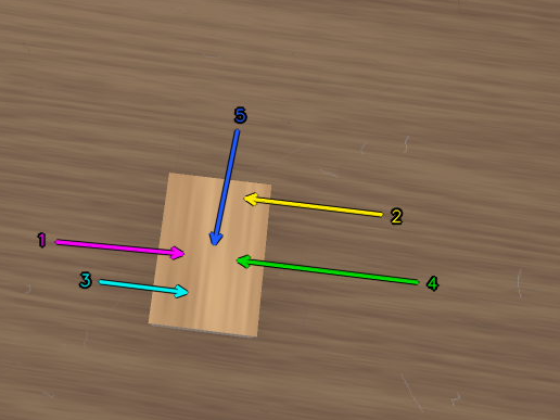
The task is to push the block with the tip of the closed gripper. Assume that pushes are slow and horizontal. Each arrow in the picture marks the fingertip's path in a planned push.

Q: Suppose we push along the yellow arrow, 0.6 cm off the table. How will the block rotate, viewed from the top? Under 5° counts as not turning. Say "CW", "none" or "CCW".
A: CCW

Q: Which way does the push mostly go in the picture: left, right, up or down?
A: left
